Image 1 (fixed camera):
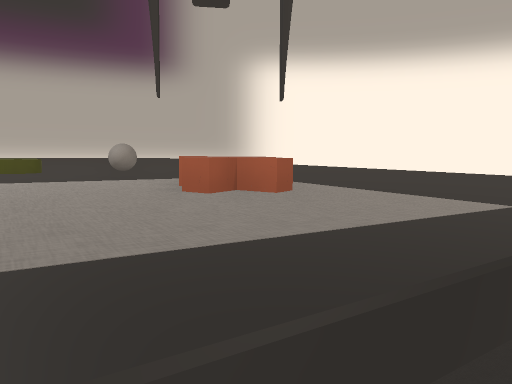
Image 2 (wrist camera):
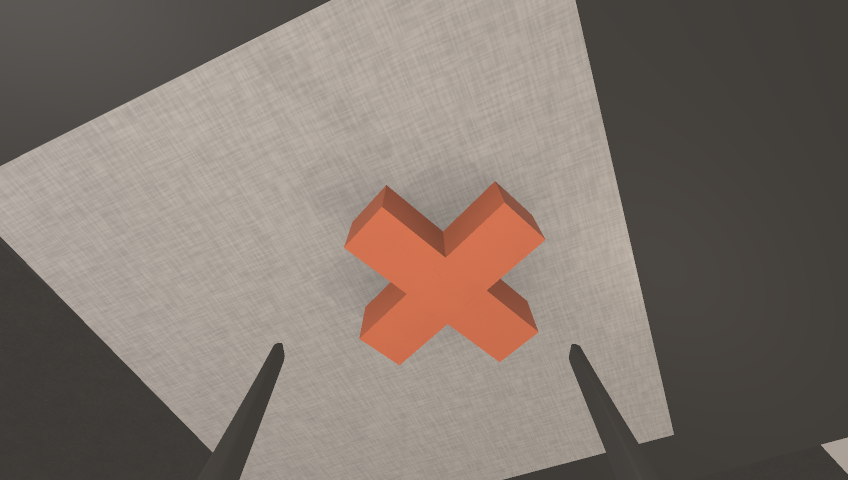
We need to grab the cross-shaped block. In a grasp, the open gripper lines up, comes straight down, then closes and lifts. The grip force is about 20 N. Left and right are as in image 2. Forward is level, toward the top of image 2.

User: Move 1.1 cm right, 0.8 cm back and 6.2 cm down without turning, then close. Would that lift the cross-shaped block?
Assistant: Yes.

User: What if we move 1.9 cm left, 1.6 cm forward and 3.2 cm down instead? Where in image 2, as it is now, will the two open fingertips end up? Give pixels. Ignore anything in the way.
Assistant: (253, 270) and (508, 271)

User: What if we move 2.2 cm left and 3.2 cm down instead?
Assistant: (254, 299) and (498, 300)
